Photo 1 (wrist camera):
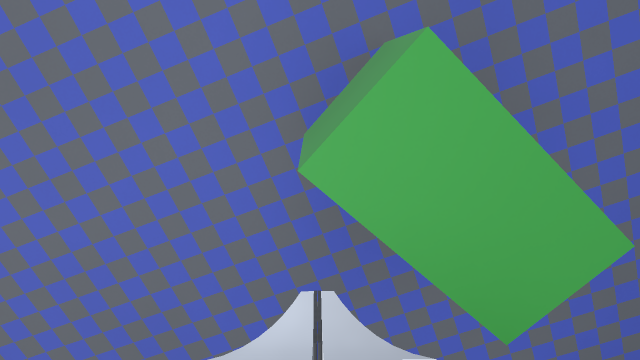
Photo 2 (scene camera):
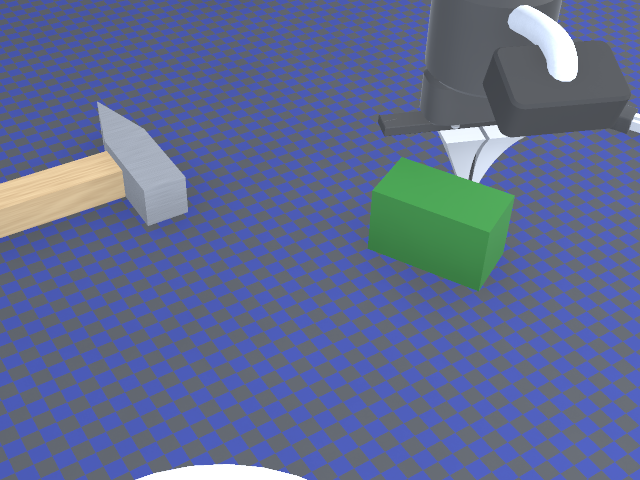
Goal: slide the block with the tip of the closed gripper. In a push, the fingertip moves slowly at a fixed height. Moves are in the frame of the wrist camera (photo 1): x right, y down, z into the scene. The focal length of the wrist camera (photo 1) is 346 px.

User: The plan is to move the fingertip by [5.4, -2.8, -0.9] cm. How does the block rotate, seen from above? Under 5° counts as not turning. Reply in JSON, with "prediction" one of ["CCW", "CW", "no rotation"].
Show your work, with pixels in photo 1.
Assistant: The push goes from [317, 300] to [486, 221].
In photo 1, it goes mostly right.
The center of mass is at [440, 180]. Projected to the push's height, it's at [427, 168].
The push's line passes below the center of mass.
Pushing right, below the center of mass, turns it counterclockwise.
Answer: {"prediction": "CCW"}

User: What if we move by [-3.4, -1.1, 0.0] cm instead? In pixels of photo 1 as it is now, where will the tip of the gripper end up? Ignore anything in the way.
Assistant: [218, 269]

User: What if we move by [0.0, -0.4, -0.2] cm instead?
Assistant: [317, 291]
